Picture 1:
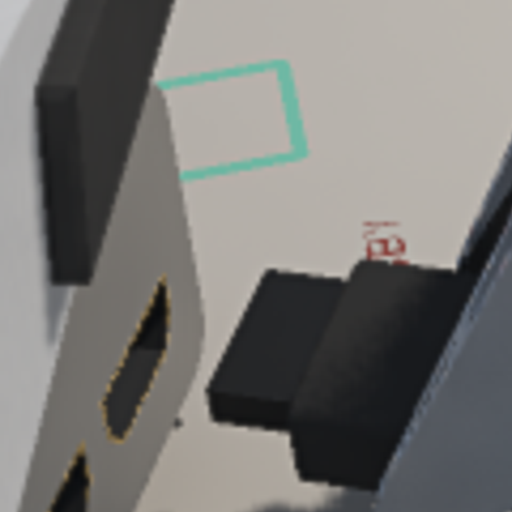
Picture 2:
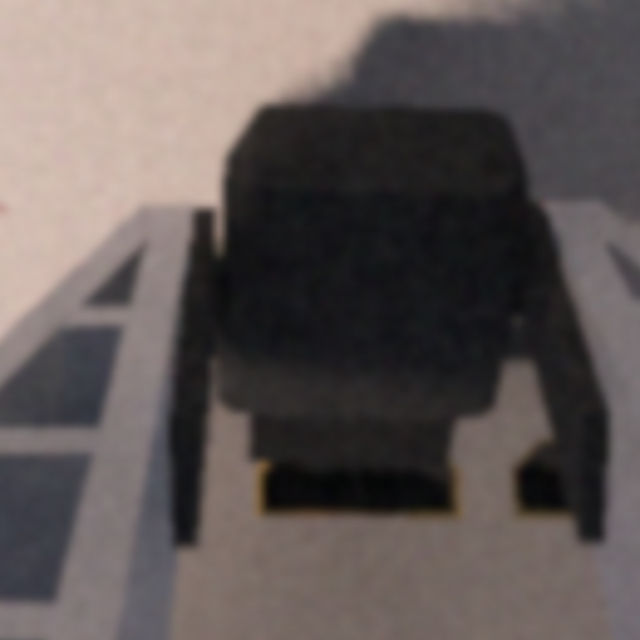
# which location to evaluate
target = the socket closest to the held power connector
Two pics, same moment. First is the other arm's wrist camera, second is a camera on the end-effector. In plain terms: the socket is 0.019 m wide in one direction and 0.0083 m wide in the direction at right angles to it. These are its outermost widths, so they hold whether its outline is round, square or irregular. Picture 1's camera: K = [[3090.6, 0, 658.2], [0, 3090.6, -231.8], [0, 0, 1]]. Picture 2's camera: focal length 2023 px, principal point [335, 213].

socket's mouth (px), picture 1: [139, 366]
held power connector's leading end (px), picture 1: [240, 354]
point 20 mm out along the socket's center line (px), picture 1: [317, 387]
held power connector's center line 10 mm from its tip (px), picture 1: [328, 366]
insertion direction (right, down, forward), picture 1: [-0.98, -0.07, 0.19]
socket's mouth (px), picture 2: [358, 477]
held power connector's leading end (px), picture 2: [347, 430]
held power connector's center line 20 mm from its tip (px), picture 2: [364, 301]
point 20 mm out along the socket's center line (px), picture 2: [366, 356]
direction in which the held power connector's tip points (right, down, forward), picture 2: [-0.07, 0.64, 0.77]
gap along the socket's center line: 11 mm
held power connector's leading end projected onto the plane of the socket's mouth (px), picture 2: [343, 495]
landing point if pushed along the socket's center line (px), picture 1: [141, 342]

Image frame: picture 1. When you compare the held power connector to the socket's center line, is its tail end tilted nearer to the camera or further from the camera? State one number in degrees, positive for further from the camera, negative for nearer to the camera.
-2

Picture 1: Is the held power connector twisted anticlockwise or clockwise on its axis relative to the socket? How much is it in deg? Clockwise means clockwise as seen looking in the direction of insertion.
0°
